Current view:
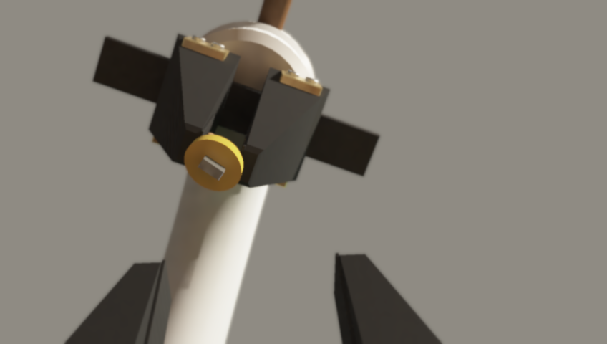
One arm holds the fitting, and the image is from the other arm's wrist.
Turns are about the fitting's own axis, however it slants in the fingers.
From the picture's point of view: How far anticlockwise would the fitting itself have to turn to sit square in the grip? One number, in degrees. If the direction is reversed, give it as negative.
15
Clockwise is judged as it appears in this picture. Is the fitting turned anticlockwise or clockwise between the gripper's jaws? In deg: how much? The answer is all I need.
clockwise, 15°
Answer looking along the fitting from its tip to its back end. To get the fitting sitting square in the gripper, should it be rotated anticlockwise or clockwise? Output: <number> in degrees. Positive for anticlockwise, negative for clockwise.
15
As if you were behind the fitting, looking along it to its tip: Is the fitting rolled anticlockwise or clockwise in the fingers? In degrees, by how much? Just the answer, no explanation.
anticlockwise, 15°
